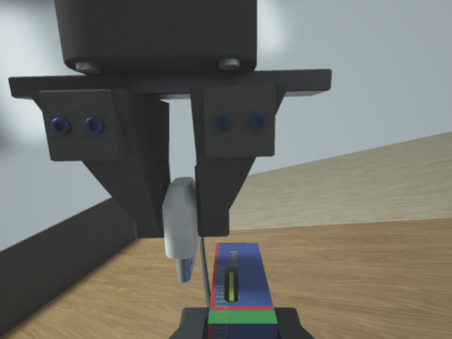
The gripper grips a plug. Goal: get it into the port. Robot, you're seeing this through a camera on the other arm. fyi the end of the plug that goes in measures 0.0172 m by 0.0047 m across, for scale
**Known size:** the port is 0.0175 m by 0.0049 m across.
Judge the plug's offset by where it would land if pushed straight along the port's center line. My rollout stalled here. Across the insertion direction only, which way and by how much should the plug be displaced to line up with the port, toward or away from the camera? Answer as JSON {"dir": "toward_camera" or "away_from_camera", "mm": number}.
{"dir": "toward_camera", "mm": 9.3}
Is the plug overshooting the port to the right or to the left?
left
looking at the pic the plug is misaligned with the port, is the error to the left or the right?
to the left
